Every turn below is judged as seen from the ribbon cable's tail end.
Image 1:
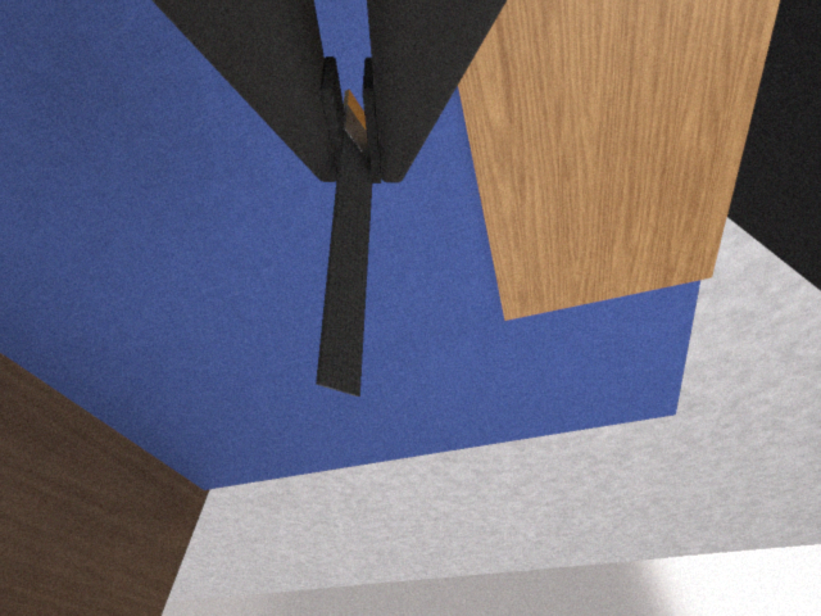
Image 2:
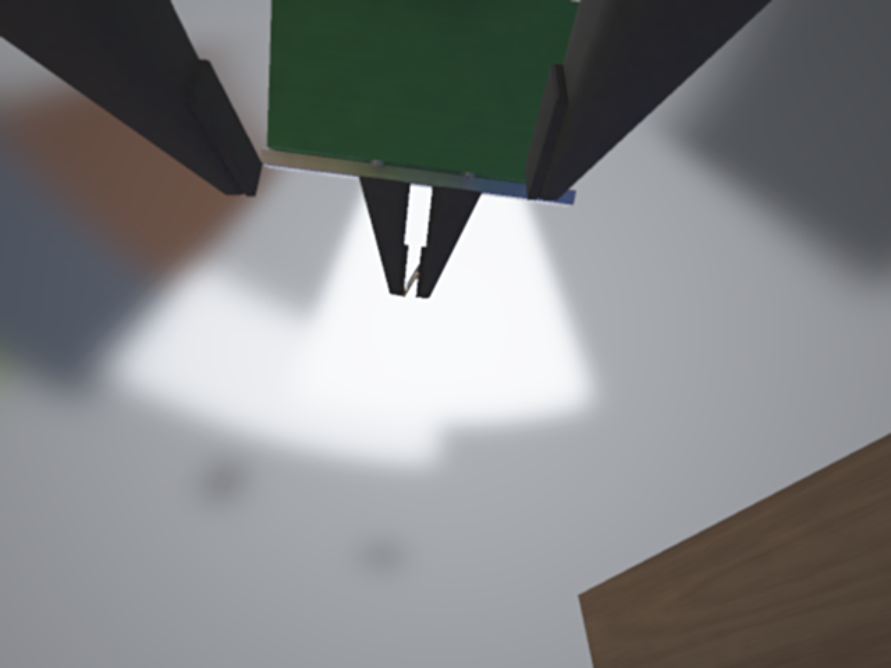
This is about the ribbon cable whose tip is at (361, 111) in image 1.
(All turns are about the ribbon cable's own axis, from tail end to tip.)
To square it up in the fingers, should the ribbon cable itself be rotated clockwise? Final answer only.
yes
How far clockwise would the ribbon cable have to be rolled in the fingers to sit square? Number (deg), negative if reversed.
25
